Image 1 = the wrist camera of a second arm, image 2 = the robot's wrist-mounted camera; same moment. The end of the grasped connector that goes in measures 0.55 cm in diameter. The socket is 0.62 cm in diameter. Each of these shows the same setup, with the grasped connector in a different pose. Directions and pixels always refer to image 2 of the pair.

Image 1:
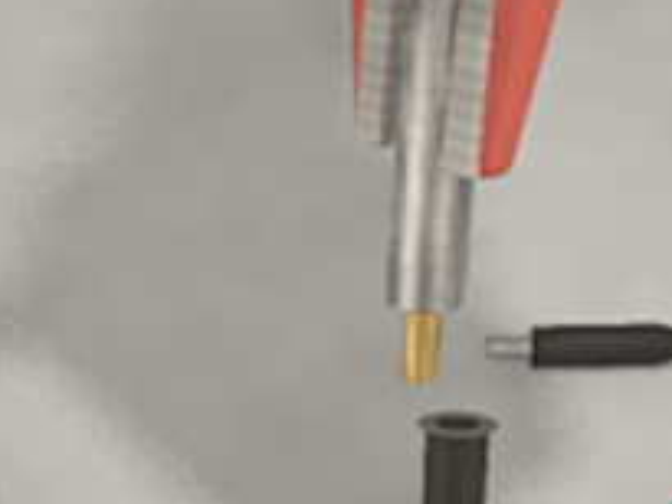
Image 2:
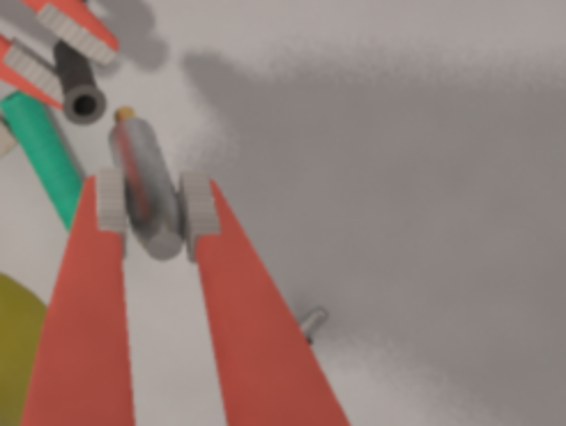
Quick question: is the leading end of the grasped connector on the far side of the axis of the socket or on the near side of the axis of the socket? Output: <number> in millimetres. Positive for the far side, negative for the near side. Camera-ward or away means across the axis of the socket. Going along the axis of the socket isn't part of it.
3.7
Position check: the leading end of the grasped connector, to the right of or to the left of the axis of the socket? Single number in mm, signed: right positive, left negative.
8.3
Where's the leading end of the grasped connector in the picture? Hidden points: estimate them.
[124, 114]
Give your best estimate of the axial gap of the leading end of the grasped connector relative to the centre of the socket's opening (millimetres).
3.8 mm

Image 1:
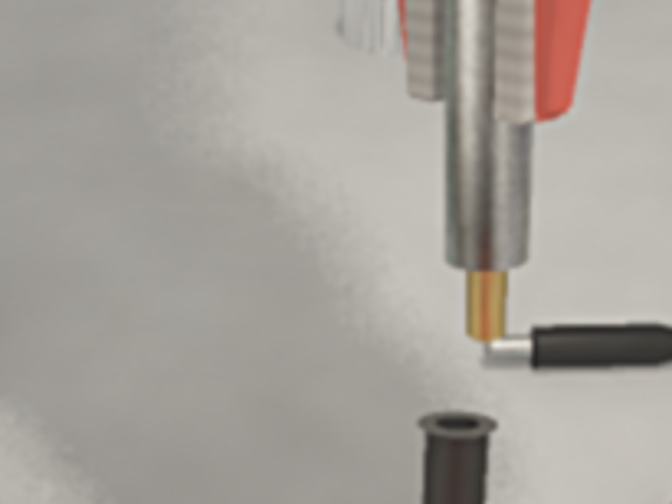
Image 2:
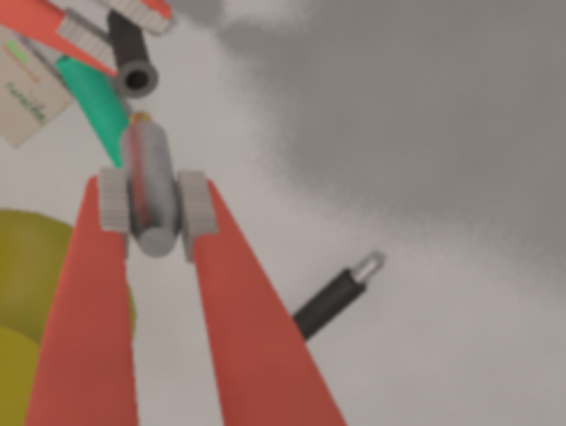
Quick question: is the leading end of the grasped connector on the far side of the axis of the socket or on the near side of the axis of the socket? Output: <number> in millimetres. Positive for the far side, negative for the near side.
3.8
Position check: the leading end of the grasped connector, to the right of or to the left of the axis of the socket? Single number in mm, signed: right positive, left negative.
-1.2
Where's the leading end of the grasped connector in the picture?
[140, 119]
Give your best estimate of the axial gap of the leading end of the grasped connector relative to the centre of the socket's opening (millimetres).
11.5 mm

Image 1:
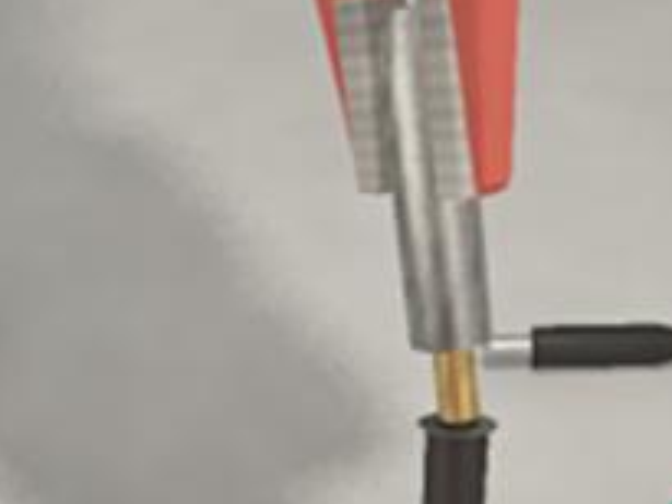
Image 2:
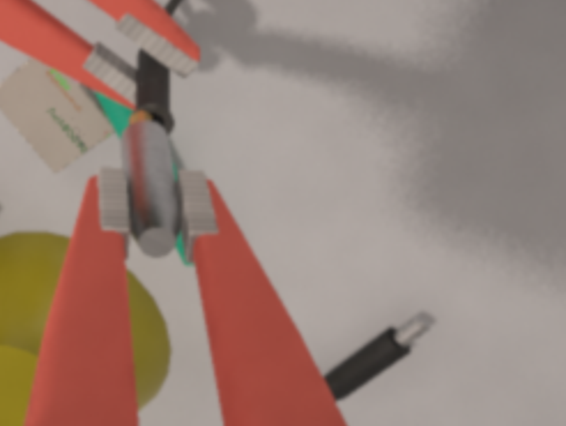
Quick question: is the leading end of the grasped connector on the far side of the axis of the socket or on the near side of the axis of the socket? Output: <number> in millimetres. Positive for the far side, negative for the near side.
-2.0
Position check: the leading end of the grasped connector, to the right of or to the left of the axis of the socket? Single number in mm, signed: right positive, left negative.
-2.6
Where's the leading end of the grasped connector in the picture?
[140, 119]
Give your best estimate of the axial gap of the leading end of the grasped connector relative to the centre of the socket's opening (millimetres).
1.6 mm

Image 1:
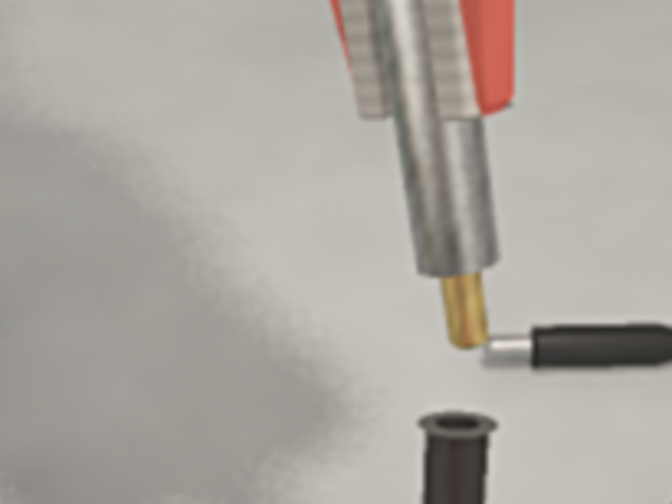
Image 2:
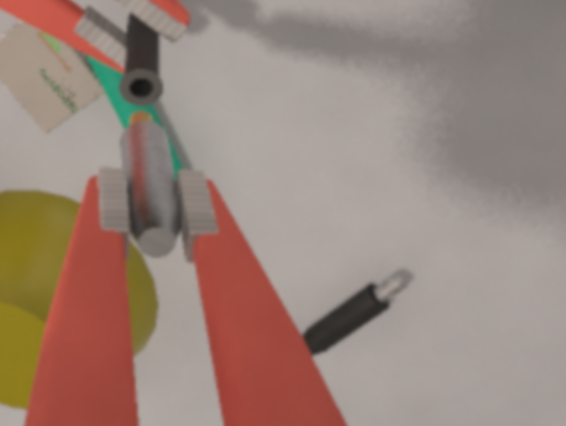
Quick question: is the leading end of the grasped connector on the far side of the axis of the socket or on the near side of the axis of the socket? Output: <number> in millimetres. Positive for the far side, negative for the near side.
1.7
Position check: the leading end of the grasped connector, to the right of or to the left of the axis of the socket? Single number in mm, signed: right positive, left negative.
0.2
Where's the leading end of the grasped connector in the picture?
[140, 119]
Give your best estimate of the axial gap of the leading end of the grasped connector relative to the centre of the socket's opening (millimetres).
10.7 mm

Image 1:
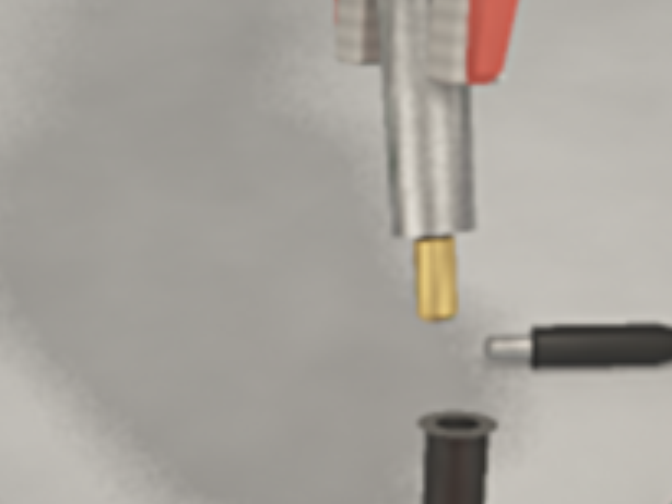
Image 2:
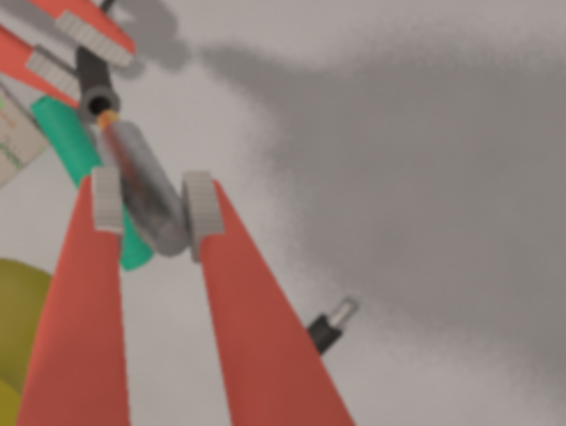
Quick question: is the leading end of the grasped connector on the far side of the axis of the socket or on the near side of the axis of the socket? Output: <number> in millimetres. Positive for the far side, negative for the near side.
-3.7
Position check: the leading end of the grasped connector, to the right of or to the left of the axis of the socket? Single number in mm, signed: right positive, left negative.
1.2
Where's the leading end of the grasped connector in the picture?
[107, 119]
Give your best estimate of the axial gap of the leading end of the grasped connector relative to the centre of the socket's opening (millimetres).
14.8 mm

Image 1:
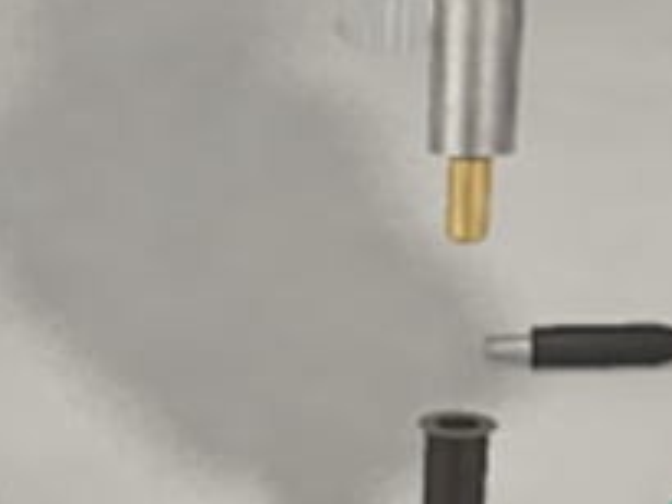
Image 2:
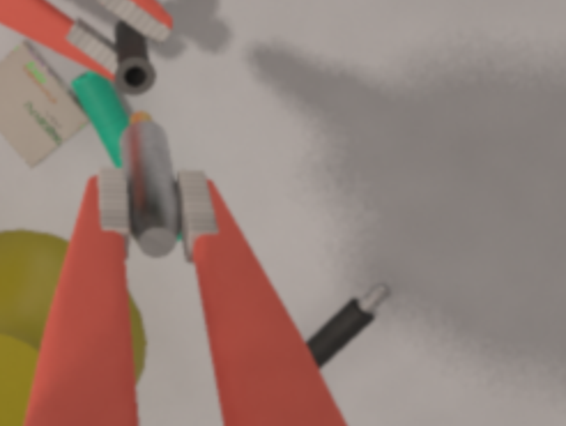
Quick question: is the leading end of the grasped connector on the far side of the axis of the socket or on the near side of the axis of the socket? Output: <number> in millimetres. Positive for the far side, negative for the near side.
0.0
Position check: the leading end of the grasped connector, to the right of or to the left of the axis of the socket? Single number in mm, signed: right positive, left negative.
0.0
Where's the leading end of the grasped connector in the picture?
[140, 119]
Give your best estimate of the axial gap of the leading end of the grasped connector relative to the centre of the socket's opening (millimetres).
24.6 mm
